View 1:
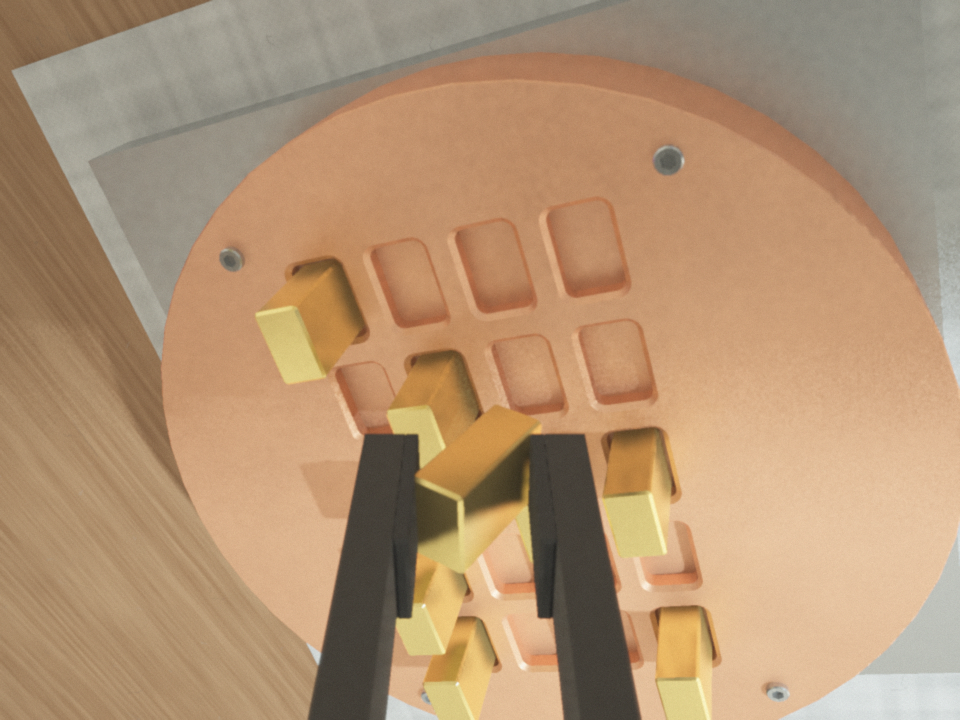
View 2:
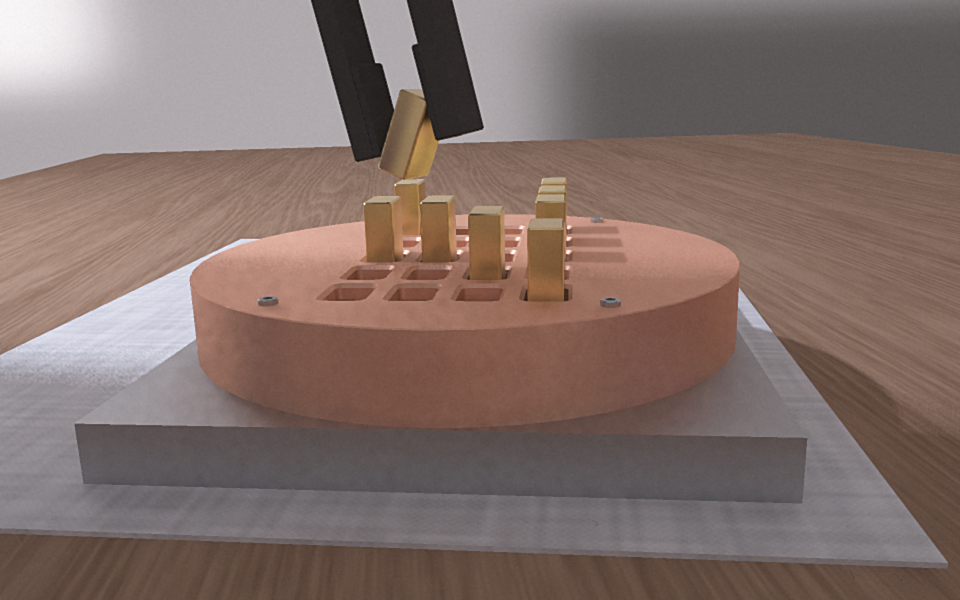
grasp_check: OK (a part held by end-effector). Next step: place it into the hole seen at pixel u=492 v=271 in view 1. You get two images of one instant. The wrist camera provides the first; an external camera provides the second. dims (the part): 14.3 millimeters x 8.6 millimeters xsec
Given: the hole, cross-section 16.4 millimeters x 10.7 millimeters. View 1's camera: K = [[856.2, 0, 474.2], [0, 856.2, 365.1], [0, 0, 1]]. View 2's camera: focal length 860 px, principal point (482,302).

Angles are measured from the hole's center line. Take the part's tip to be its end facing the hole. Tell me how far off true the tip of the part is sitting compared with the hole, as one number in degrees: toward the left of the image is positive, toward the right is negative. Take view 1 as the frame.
-19°
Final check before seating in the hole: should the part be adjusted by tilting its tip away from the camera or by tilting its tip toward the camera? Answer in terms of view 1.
It should be adjusted by tilting its tip 9° away from the camera.
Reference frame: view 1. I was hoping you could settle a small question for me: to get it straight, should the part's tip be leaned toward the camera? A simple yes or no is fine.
No
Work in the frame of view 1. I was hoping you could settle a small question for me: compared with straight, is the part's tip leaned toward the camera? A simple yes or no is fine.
Yes
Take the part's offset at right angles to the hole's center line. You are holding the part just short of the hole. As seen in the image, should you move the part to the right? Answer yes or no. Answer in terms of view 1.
No
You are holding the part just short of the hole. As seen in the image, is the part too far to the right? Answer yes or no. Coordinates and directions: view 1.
Yes
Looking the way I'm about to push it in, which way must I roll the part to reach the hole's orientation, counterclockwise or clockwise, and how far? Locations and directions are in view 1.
Counterclockwise, 17°.
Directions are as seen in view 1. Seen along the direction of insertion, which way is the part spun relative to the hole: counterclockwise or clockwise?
It's spun clockwise.
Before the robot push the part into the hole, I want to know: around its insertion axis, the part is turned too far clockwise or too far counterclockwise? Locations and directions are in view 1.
Too far clockwise
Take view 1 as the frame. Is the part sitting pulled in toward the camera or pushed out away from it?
Pushed out away from the camera, 12.3 mm.
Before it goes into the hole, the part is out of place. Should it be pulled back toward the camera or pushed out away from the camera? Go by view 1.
Pulled back
